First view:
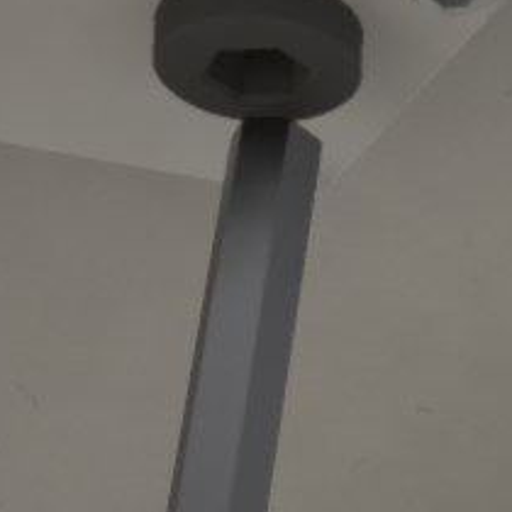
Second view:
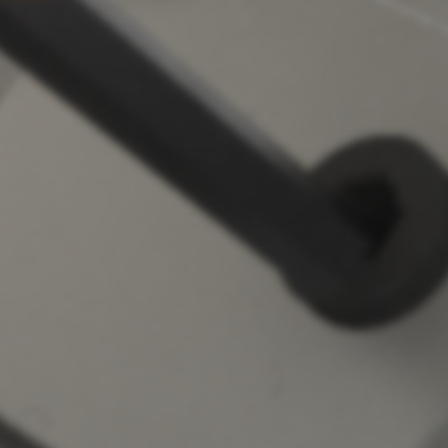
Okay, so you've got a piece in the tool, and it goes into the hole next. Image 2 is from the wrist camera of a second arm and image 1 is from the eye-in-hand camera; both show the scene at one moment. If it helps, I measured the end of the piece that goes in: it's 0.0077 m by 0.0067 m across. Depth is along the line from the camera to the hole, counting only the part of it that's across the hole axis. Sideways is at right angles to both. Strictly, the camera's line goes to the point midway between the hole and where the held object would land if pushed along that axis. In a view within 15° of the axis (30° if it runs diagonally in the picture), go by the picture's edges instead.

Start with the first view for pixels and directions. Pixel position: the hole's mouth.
[258, 77]

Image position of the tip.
[277, 135]

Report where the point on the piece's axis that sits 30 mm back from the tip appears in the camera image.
[219, 492]

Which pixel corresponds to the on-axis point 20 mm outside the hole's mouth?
[250, 321]

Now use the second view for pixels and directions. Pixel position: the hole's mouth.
[356, 218]

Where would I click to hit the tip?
[335, 256]

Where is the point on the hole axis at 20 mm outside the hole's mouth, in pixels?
[213, 83]

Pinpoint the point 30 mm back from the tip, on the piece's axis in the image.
[67, 34]

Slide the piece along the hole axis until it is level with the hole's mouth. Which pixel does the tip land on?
[352, 272]

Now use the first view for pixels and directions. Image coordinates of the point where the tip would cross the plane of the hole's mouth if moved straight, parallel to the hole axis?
[278, 106]

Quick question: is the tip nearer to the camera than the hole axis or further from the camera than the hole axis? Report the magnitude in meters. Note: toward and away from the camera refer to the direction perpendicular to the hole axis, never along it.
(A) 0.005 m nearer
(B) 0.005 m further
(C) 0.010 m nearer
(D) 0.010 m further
B

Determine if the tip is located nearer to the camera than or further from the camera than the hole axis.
further

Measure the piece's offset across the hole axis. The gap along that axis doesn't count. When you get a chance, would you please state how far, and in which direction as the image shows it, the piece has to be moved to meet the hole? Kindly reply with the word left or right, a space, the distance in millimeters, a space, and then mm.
left 2 mm

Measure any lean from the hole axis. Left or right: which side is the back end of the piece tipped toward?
Left

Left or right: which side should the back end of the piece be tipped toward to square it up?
Right

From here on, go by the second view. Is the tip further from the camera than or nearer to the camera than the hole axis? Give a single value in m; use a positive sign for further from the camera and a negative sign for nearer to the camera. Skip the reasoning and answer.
-0.004

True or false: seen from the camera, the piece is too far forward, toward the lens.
True

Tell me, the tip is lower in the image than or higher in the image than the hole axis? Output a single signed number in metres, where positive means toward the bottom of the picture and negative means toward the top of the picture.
+0.003

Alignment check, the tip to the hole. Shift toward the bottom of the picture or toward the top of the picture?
up
